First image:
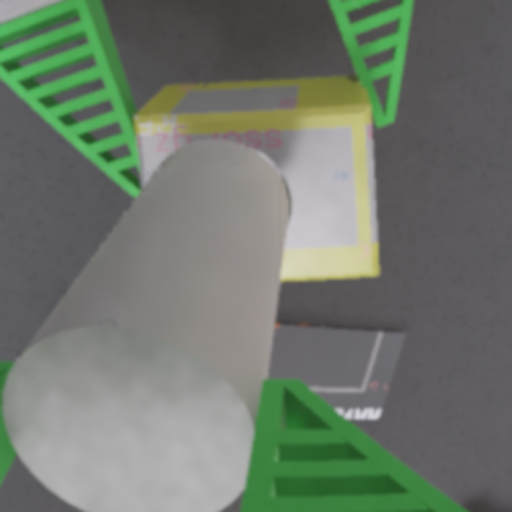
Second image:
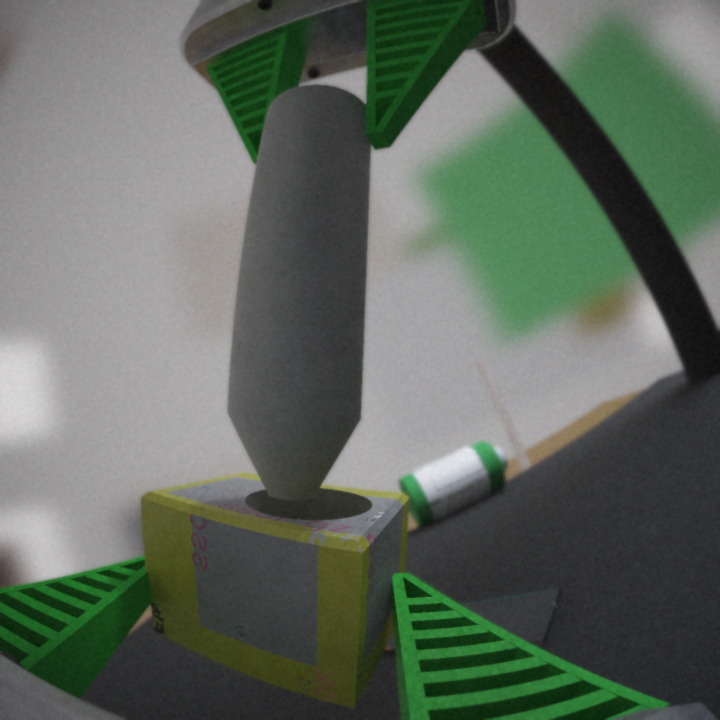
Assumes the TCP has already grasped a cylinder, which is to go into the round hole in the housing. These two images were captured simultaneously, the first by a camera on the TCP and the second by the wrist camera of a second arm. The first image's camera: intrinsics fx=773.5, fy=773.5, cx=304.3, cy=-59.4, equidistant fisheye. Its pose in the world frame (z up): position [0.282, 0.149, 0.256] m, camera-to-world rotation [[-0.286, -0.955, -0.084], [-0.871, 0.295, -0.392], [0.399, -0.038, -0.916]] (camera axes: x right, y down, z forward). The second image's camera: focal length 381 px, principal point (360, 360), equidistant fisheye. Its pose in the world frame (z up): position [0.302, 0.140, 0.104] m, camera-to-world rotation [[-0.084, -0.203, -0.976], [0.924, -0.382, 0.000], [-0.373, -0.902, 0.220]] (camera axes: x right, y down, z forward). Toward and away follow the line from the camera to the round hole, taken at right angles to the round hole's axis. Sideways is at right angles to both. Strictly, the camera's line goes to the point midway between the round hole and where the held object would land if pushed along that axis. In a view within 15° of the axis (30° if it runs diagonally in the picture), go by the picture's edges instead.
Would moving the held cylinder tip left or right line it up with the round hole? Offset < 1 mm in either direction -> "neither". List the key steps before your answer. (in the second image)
Leading end at (291, 494), round hole at (308, 501)
Gap along the axis ≈ 2.7 mm
Pushed straight in, it lands at (291, 506)
Its miss has a component of 17.0 px left
Scale that way ≈ 4.58 px/mm
Offset = 17.0 / 4.58 = 3.7 mm
Final answer: right
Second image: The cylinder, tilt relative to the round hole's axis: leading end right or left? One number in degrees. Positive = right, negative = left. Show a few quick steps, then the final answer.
Leading end at (291, 494)
50 mm back along its center line: (303, 262)
If it were straight, that would be at (303, 262)
The difference has a component of 0.0 px right
At about 4.52 px/mm, that's 0.0 / 4.52 = 0.0 mm
Its rear end leans asin(0.0 / 50) = 0° that way
Final answer: 0
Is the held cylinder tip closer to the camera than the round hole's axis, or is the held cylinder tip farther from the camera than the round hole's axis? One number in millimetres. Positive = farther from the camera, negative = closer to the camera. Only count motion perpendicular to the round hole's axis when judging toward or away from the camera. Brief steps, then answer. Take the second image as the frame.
The second image: leading end at (291, 494), round hole at (308, 501)
The first image: leading end at (227, 181), round hole at (226, 203)
Let g be the gap along the axis, d the offset away from the second image's camera, and s the offset to the right in the second image
s ≈ -3.7 mm
In the second image it looks 1.3 mm out along the axis: 0.97 g + 0.26 d + 0.01 s = 1.3
In the first image it looks -1.5 mm across the axis (right is positive): 0.76 d - 0.64 s = -1.5
Solving: g = 2.7 mm, d = -5.1 mm
Final answer: -5.1
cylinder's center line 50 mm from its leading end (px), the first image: (188, 278)
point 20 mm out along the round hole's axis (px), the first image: (214, 237)
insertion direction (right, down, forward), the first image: [0.03, -0.01, 1.00]
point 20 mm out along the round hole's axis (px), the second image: (311, 413)
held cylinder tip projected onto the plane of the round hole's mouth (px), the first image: (229, 177)
